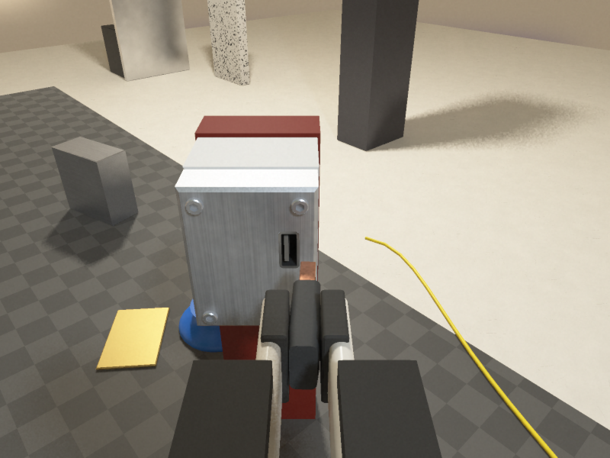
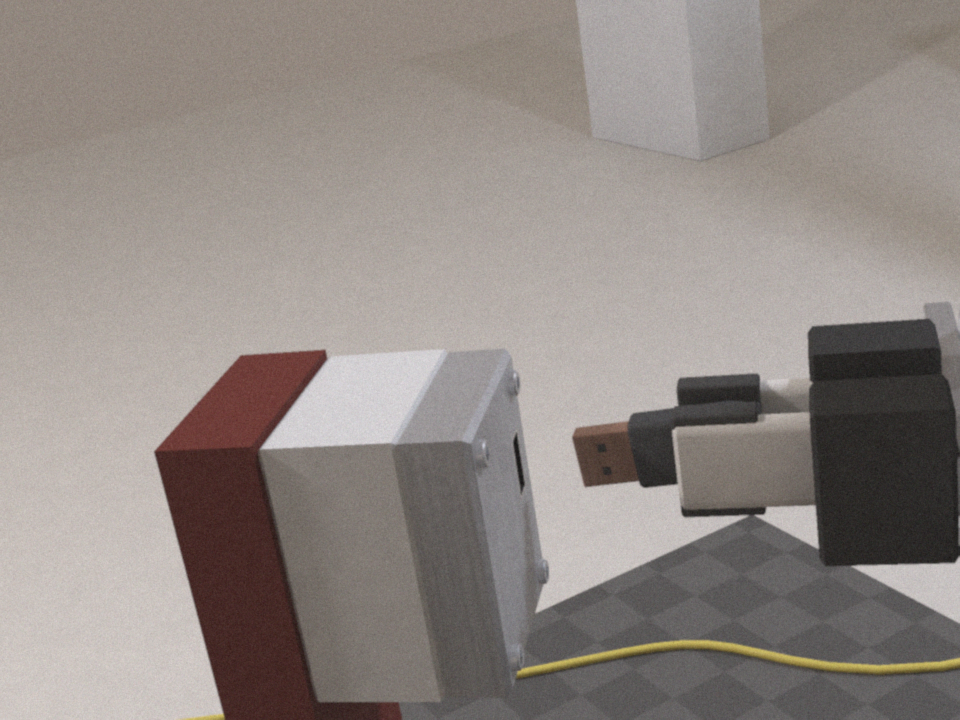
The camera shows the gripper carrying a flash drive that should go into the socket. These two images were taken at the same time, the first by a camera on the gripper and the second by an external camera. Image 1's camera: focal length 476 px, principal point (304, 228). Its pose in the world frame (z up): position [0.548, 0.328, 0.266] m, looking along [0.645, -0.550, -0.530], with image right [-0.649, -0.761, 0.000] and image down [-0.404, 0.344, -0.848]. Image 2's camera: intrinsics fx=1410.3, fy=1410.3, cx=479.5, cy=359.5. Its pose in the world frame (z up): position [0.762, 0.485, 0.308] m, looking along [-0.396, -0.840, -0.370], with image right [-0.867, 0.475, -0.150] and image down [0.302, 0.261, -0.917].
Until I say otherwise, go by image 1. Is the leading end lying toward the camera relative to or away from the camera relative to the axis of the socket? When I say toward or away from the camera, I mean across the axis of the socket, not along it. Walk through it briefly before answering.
Image 1: leading end at (308, 278), socket at (289, 250)
Image 2: leading end at (579, 457), socket at (518, 463)
Let g be the gap along the axis, d the offset away from image 1's camera, and s the offset to the right in image 1
s ≈ 6.0 mm
In image 1 it looks 8.2 mm out along the axis: 0.57 g + 0.82 d - 0.03 s = 8.2
In image 2 it looks 12.7 mm out along the axis: 0.98 g + 0.09 d + 0.2 s = 12.7
Solving: g = 11.5 mm, d = 2.2 mm
Final answer: Away
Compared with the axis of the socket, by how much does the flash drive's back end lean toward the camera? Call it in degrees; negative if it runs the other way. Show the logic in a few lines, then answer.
Leading end at (308, 278)
30 mm back along its center line: (304, 344)
If it were straight, that would be at (308, 353)
The difference has a component of 8.4 px toward the camera
At about 2.91 px/mm, that's 8.4 / 2.91 = 2.9 mm
Its back end leans asin(2.9 / 30) = 6° that way, so its leading end points away from the camera
Final answer: 6
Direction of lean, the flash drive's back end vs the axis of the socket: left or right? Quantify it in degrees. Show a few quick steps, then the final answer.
Leading end at (308, 278)
30 mm back along its center line: (304, 344)
If it were straight, that would be at (308, 353)
The difference has a component of 4.5 px left
At about 4.07 px/mm, that's 4.5 / 4.07 = 1.1 mm
Its back end leans asin(1.1 / 30) = 2° that way, so its leading end points right
Final answer: Left, 2 degrees
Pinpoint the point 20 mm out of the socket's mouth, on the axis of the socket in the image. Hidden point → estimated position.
(287, 290)
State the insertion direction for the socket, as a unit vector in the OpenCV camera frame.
[0.00, -0.53, 0.85]
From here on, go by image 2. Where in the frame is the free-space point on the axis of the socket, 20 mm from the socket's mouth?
(615, 459)
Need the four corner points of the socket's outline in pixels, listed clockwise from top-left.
(516, 430), (524, 484), (520, 495), (512, 441)
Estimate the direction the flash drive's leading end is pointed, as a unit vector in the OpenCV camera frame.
[-0.94, 0.14, 0.31]
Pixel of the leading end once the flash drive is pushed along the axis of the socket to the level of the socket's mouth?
(525, 460)
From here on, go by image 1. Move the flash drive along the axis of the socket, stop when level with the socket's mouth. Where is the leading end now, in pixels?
(307, 256)
